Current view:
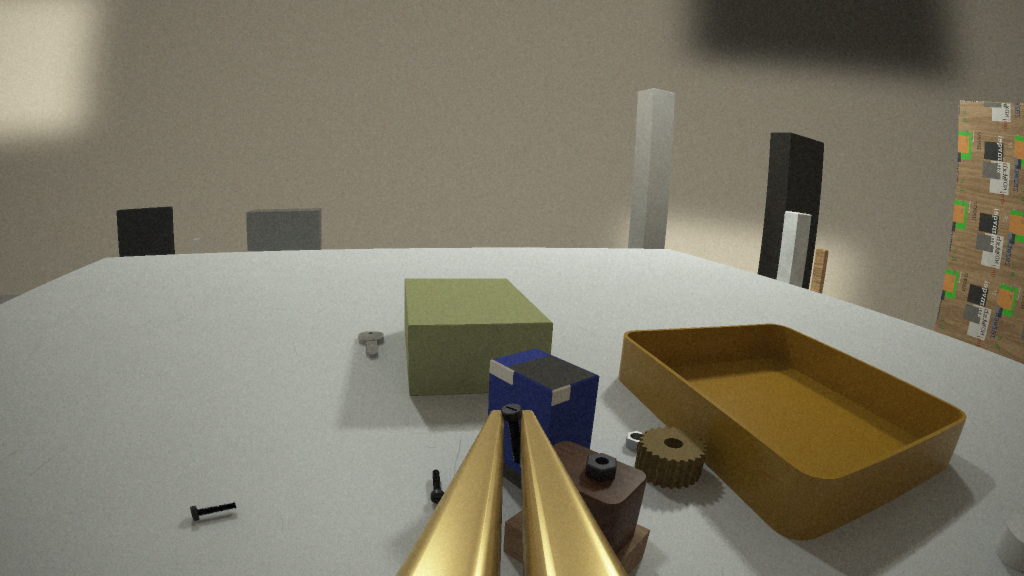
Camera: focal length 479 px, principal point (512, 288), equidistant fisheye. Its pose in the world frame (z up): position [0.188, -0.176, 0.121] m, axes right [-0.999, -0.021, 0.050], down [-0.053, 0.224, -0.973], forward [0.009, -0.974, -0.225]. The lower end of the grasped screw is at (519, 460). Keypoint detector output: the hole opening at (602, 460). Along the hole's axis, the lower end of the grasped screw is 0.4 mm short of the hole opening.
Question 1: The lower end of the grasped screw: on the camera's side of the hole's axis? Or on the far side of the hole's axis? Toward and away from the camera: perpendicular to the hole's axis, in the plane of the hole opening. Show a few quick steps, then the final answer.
Leading end at (519, 460), hole at (602, 460)
Gap along the axis ≈ 0.4 mm
Pushed straight in, it lands at (518, 462)
Its miss has a component of 9.5 px towards the camera
Scale that way ≈ 1.84 px/mm
Offset = 9.5 / 1.84 = 5.2 mm
Final answer: Camera's side
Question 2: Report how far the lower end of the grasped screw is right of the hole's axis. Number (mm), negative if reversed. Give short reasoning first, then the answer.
Leading end at (519, 460), hole at (602, 460)
Gap along the axis ≈ 0.4 mm
Pushed straight in, it lands at (518, 462)
Its miss has a component of 82.6 px left
Scale that way ≈ 3.4 px/mm
Offset = 82.6 / 3.4 = 24.3 mm
Final answer: -24.3
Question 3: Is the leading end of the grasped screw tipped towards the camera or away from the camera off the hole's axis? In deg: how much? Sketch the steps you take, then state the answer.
Leading end at (519, 460)
10 mm back along its center line: (514, 433)
If it were straight, that would be at (520, 431)
The difference has a component of 1.7 px towards the camera
At about 1.8 px/mm, that's 1.7 / 1.8 = 0.9 mm
Its upper end leans asin(0.9 / 10) = 5° that way, so its leading end points away from the camera
Final answer: 5° away
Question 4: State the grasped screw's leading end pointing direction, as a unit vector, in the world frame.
[-0.17, -0.07, -0.98]
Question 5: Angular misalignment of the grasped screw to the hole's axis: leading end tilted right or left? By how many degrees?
9° right
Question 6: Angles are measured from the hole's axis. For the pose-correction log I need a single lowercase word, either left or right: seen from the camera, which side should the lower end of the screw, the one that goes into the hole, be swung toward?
left
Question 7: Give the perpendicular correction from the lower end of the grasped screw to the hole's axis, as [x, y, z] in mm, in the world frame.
[-24.8, -1.9, 0.0]
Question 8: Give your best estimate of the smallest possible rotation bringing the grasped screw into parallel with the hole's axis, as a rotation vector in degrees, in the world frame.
[4, -10, 0]
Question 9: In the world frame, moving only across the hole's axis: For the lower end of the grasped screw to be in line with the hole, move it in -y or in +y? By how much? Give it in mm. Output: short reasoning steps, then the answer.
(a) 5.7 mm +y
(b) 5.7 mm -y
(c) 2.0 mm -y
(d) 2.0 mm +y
Move right ≈ 24.3 mm, along [-0.99, 0.13, 0.00]
Move away from the camera ≈ 5.2 mm, along [-0.13, -0.99, 0.00]
y: 24.3 × 0.13 + 5.2 × -0.99 = -2.0 mm
Final answer: c
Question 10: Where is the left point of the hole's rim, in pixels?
(595, 460)
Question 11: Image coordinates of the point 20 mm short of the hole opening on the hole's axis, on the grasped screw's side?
(610, 401)
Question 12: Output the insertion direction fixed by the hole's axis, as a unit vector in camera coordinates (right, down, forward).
[-0.05, 0.97, 0.23]
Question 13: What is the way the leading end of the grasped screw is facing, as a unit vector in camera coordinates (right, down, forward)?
[0.12, 0.95, 0.29]
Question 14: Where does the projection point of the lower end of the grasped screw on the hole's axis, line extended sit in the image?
(602, 459)
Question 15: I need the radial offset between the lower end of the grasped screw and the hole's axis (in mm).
24.8
